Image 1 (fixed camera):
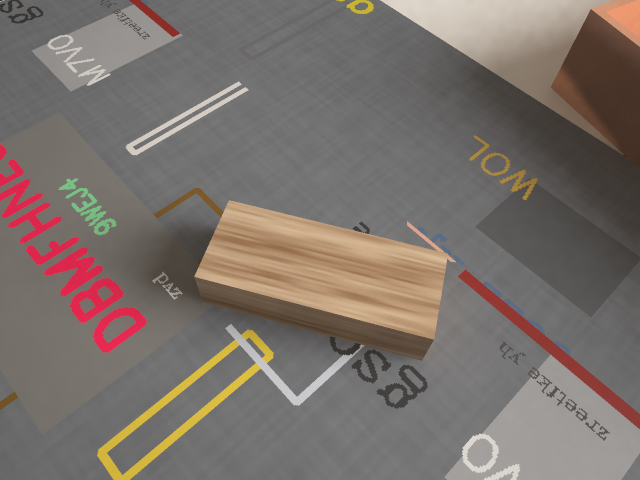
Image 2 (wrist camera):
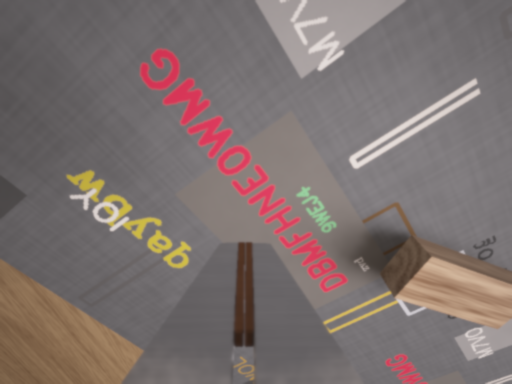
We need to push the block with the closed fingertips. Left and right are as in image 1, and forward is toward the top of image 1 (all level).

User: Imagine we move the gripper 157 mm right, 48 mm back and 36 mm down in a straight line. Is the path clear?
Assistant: No
